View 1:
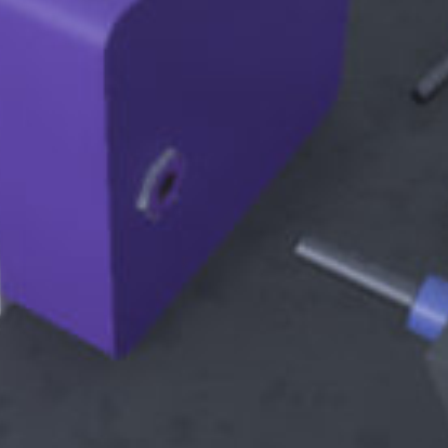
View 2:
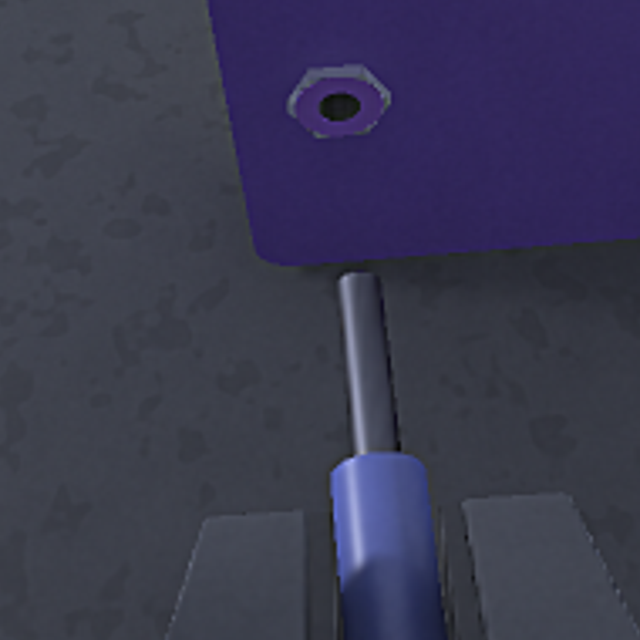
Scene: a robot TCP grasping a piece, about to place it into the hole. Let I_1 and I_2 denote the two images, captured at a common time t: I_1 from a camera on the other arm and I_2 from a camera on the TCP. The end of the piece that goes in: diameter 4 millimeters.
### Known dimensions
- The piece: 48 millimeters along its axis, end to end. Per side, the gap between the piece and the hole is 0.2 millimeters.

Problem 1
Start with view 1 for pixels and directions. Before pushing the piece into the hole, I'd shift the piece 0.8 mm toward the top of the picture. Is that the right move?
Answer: No. That move goes the wrong way. Move the piece 0.8 mm toward the bottom of the picture. Then guide it straight in.
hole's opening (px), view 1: [166, 186]
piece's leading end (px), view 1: [298, 244]
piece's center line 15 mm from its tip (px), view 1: [399, 291]
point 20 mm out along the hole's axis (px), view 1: [289, 246]
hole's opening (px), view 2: [339, 106]
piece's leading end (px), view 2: [358, 278]
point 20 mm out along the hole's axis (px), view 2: [352, 274]
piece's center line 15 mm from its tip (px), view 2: [374, 438]
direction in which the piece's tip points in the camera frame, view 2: [-0.06, -0.69, 0.72]
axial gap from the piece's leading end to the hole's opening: 21.0 mm
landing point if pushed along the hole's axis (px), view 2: [343, 102]
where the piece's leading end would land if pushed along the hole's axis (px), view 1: [168, 180]
